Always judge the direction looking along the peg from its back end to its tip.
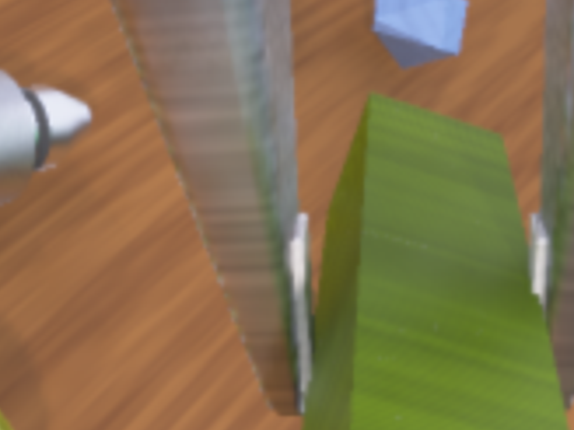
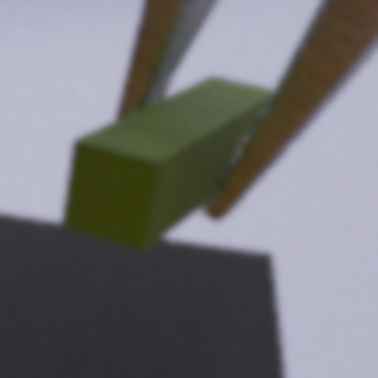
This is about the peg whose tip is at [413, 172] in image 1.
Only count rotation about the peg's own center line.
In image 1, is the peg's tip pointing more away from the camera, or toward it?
away

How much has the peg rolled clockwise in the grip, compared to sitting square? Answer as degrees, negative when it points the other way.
+20
